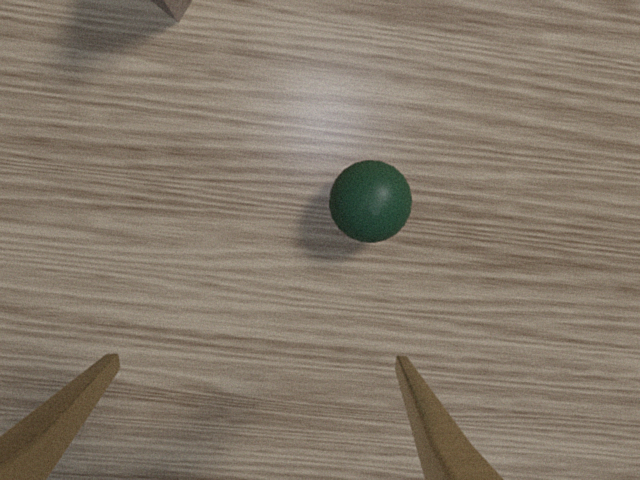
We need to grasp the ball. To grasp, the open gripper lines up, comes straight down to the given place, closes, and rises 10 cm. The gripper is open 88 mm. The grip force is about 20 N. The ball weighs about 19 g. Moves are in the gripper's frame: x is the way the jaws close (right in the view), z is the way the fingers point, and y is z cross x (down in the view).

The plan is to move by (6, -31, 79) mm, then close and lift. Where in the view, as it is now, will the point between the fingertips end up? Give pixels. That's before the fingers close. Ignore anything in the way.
(289, 209)

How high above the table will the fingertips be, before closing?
21 mm

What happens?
A finger hits the ball on the way in.

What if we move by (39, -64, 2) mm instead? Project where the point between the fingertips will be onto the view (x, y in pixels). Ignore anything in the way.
(390, 160)

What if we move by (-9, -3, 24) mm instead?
(243, 317)

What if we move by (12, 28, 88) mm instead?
(302, 311)

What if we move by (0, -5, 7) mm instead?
(260, 337)
